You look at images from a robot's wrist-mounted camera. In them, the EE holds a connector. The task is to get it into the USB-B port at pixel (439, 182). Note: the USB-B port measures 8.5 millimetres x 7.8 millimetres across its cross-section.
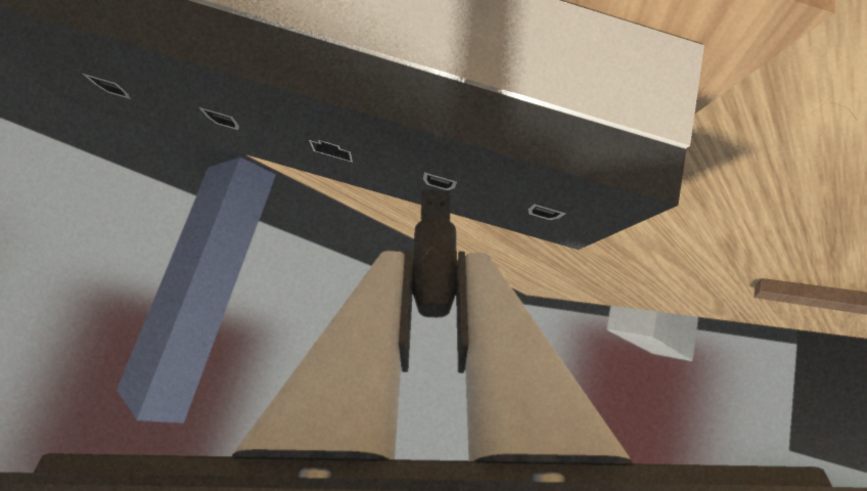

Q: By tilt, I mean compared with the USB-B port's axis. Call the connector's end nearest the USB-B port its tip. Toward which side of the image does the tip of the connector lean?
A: Left
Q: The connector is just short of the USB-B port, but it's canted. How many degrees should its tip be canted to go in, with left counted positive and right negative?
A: -10°
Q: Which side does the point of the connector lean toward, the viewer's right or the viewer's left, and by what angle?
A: The viewer's left, 10°
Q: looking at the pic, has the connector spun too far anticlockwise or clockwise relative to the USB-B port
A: anticlockwise
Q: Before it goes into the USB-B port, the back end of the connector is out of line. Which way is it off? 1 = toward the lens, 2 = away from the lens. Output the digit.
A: 1
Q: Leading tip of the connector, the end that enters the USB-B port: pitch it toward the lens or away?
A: Toward the lens
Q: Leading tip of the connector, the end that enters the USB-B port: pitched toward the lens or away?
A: Away
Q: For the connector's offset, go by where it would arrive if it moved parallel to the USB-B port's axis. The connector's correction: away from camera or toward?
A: Away from the camera.
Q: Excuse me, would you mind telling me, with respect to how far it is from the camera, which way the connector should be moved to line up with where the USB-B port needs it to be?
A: Farther from the camera
